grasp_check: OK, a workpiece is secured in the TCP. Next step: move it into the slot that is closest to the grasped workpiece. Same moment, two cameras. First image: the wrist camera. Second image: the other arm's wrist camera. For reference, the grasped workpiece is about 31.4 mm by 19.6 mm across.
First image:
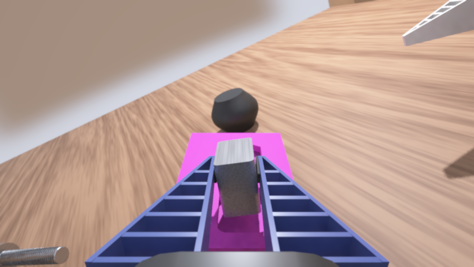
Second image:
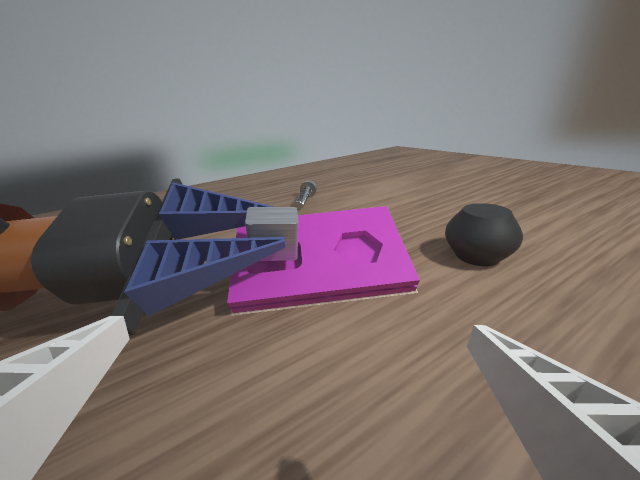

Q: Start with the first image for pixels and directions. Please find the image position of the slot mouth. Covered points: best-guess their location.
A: (241, 207)
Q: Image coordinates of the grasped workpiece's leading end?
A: (242, 198)
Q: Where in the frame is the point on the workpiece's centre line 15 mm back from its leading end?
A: (238, 174)
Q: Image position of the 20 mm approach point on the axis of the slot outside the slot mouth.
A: (242, 177)
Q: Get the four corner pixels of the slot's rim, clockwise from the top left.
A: (220, 186), (262, 186), (268, 232), (216, 232)
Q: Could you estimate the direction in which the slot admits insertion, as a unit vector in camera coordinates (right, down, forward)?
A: [0.00, 0.89, 0.45]
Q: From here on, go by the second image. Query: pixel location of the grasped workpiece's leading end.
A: (273, 251)
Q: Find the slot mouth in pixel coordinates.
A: (274, 256)
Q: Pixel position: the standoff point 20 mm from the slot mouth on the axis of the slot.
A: (269, 236)
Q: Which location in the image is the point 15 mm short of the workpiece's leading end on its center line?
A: (273, 233)
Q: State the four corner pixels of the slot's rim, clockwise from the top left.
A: (248, 245), (300, 239), (302, 268), (245, 274)
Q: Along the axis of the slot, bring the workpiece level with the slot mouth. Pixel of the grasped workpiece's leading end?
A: (275, 256)
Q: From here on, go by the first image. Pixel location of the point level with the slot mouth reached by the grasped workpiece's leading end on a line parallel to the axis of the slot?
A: (241, 206)
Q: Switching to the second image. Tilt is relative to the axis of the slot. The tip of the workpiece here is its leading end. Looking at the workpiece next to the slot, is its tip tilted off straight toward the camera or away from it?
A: Its tip is tilted off toward the camera.
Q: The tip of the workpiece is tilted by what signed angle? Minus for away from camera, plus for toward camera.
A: +7°
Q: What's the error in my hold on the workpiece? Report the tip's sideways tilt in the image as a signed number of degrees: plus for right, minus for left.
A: -9°
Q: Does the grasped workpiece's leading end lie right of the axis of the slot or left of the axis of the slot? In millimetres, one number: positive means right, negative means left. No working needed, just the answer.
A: 0.5
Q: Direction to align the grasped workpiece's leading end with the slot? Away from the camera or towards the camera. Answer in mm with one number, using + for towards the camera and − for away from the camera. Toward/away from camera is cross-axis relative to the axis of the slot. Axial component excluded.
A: -0.2
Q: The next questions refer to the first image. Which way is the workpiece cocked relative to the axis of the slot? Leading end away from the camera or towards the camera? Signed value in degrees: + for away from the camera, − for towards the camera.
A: -7
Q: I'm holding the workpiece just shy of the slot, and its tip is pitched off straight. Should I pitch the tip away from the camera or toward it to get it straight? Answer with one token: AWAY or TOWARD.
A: AWAY
